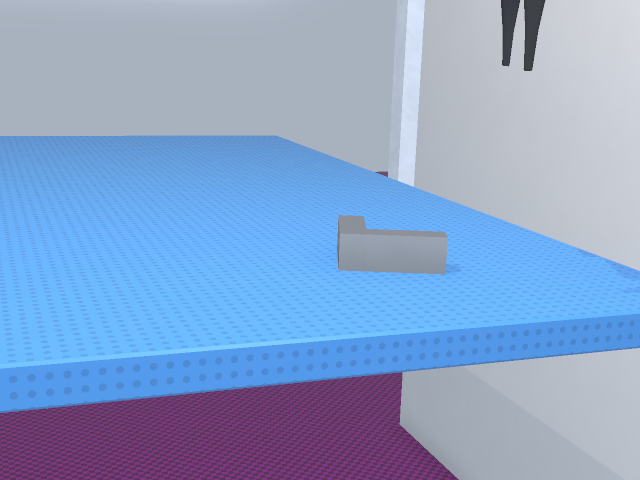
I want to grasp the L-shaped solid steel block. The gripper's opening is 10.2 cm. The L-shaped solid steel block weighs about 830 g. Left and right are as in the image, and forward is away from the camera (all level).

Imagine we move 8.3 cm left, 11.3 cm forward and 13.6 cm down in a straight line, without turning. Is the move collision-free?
Yes
